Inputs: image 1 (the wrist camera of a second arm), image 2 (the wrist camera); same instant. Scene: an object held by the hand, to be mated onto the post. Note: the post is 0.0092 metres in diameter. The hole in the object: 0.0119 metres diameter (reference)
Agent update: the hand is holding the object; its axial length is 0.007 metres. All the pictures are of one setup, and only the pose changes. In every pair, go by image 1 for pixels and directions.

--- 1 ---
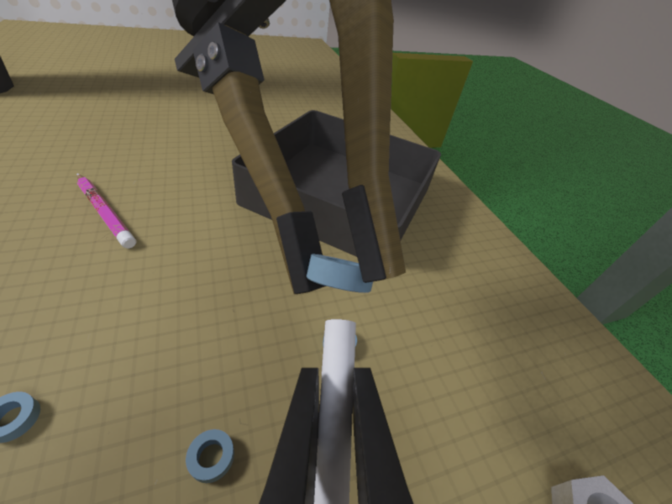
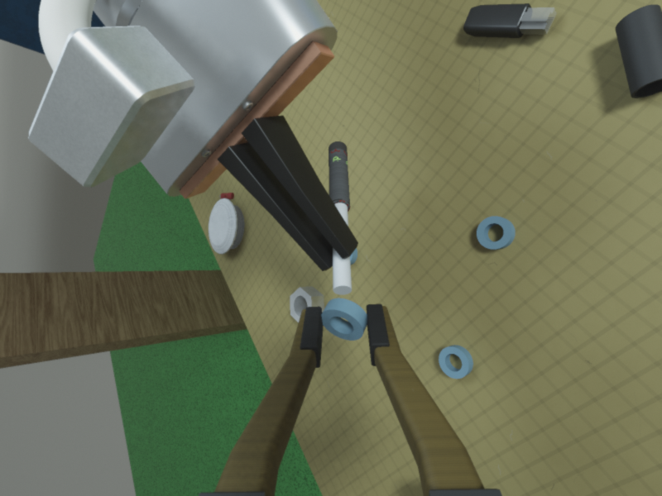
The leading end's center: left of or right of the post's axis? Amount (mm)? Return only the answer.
left, 1.3 mm

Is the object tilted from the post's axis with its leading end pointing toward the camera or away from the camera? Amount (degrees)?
away, 24.6°

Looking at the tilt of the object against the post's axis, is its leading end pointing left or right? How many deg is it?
left, 9.5°

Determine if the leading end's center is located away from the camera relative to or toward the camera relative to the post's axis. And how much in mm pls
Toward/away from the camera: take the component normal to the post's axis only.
away, 1.4 mm
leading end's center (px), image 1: (338, 284)

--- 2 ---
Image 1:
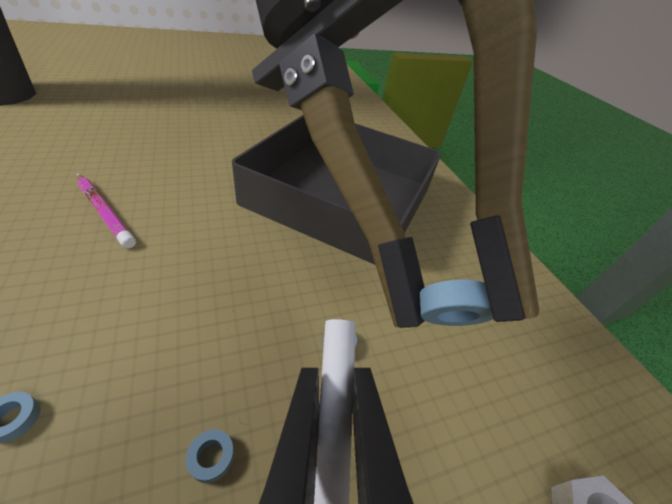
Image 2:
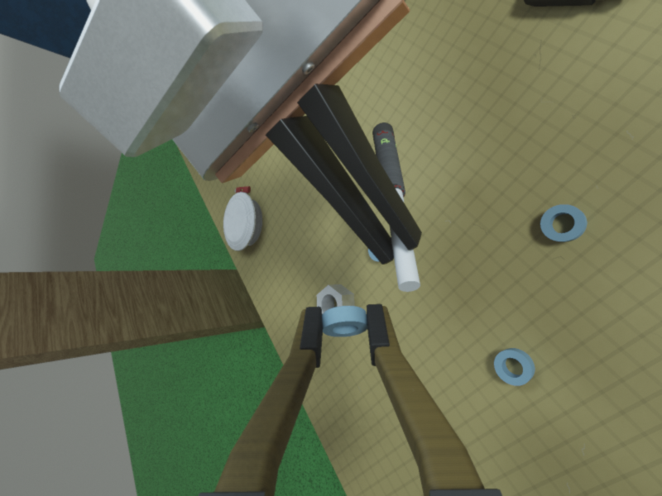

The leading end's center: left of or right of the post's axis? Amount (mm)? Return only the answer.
right, 34.5 mm

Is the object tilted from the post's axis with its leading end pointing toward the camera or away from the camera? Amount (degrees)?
toward, 4.8°

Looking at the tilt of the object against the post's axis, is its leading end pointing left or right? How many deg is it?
right, 1.0°
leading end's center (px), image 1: (458, 316)

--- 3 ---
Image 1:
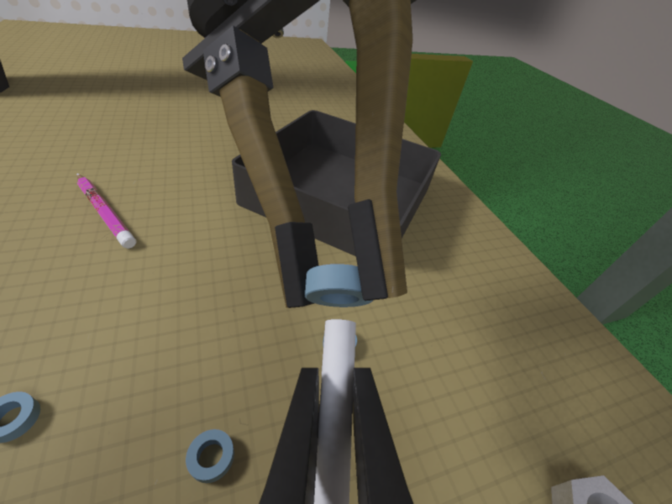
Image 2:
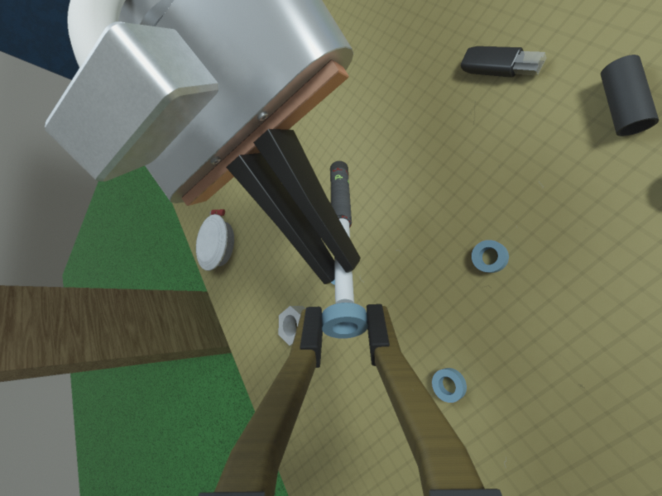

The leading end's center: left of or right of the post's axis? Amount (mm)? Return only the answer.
left, 0.7 mm

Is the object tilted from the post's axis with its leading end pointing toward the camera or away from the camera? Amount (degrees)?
toward, 1.1°

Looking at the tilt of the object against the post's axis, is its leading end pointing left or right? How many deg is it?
right, 1.3°

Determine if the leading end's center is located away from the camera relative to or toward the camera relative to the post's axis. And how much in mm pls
toward, 1.9 mm
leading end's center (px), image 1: (339, 299)

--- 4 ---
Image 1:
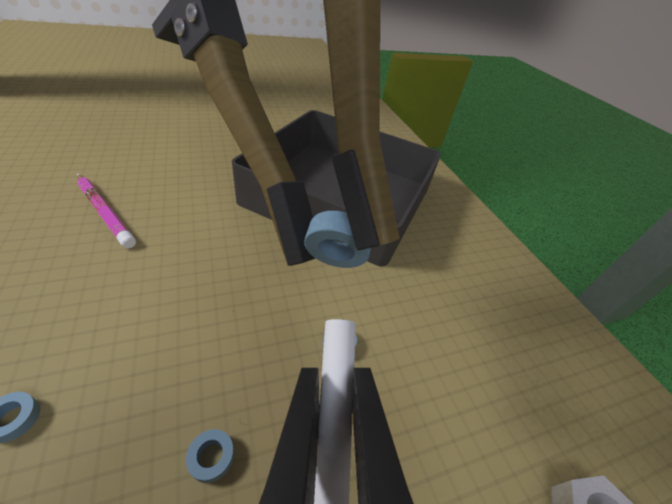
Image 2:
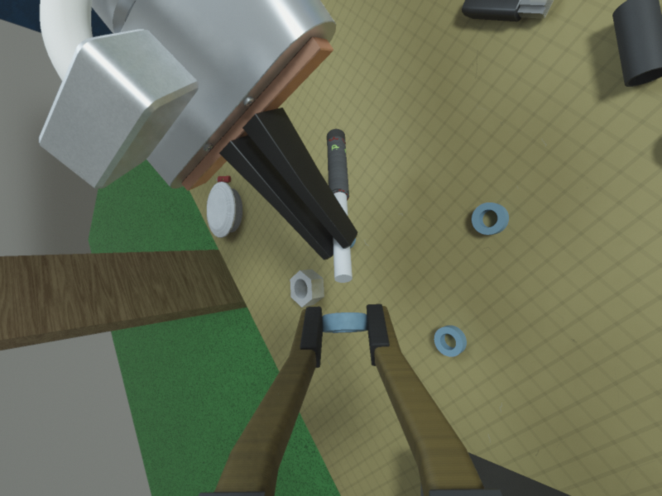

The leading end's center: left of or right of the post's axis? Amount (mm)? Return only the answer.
left, 2.7 mm

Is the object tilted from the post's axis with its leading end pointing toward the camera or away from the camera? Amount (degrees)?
toward, 10.7°

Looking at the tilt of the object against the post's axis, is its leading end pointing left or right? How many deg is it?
left, 9.8°

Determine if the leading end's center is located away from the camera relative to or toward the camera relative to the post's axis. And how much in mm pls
toward, 3.9 mm
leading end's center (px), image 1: (336, 250)

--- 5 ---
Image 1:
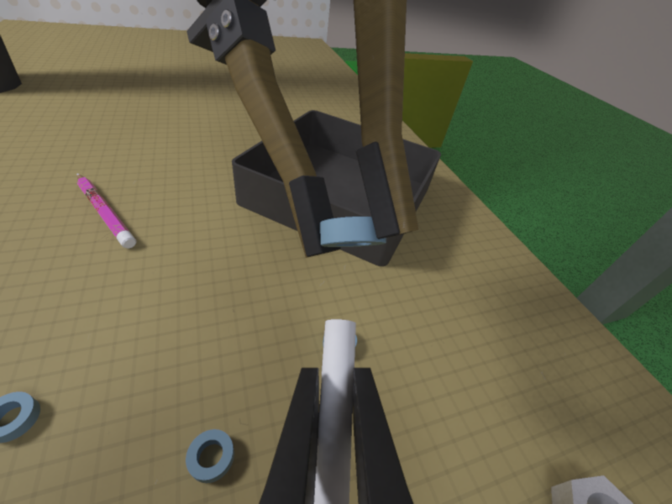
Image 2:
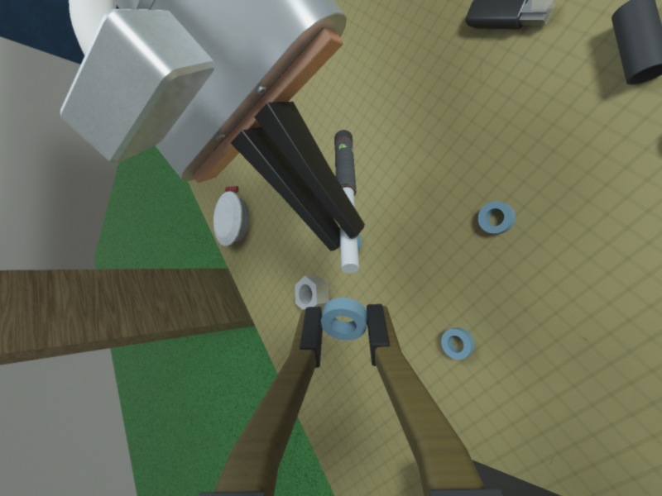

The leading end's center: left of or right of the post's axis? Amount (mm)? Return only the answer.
right, 2.8 mm

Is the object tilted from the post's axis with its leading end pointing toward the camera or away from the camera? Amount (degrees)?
away, 19.0°

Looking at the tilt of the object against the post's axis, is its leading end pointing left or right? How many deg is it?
right, 5.1°

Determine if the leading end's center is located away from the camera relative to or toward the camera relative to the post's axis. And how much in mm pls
toward, 2.0 mm
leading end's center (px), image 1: (353, 244)

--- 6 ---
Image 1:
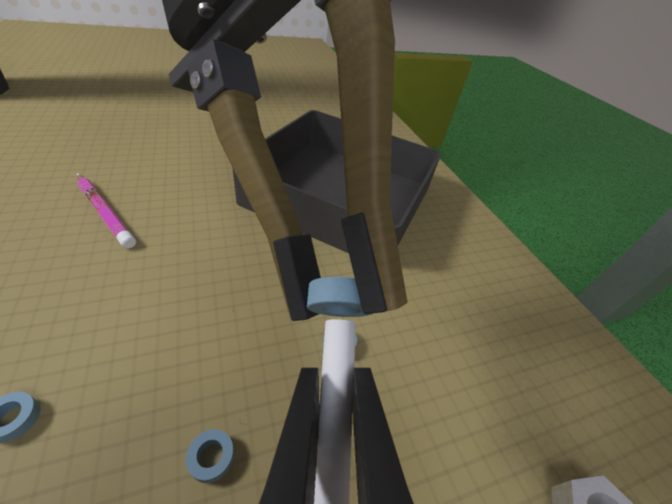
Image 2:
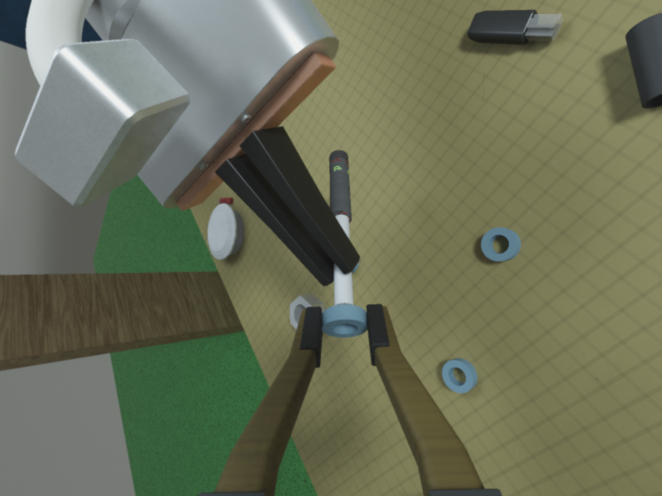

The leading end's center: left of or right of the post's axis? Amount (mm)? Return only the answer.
0.0 mm

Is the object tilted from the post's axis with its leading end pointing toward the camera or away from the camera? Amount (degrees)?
0.0°

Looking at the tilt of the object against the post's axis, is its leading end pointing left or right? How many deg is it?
0.0°

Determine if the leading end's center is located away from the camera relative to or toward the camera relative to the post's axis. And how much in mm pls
0.0 mm
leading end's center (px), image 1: (341, 310)
